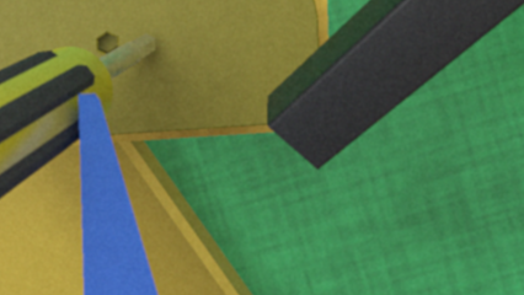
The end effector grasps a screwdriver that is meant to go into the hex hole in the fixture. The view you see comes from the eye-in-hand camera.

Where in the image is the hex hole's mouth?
(107,44)
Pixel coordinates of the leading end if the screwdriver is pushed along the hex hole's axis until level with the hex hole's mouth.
(145,42)
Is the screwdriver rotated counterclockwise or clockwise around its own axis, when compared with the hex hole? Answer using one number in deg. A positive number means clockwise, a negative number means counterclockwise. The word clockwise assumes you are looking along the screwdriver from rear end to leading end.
2
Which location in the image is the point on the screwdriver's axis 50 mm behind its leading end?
(50,102)
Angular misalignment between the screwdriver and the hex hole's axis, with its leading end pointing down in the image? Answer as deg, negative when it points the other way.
-1
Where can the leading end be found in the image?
(146,43)
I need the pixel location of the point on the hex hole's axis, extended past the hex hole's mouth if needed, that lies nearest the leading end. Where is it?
(108,45)
